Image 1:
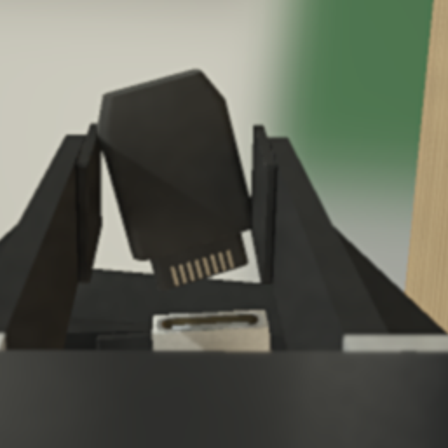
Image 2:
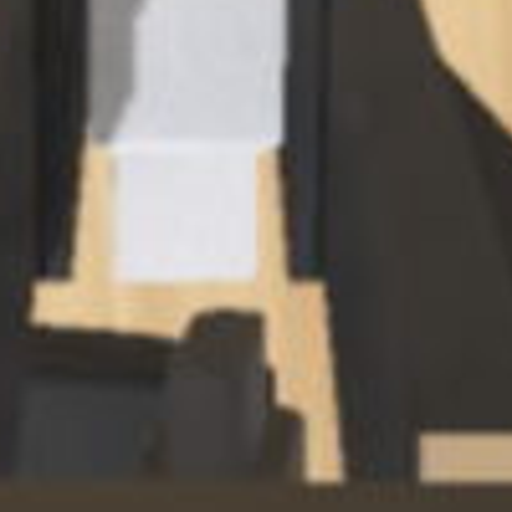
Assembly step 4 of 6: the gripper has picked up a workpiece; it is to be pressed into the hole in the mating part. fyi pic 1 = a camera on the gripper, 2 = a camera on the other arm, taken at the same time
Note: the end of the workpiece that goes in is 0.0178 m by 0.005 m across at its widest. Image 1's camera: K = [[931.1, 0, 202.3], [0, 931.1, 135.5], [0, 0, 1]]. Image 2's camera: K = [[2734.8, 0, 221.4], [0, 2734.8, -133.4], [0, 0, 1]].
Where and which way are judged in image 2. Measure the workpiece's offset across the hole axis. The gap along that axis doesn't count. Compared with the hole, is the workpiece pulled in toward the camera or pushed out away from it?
Pulled in
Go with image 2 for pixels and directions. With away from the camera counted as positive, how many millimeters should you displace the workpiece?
1 mm
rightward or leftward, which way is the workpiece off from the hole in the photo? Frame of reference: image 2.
rightward
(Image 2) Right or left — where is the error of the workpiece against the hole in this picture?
Right
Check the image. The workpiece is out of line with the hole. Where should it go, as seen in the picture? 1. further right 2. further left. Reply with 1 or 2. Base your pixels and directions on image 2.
2
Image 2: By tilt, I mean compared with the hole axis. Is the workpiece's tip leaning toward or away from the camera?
It's leaning away from the camera.
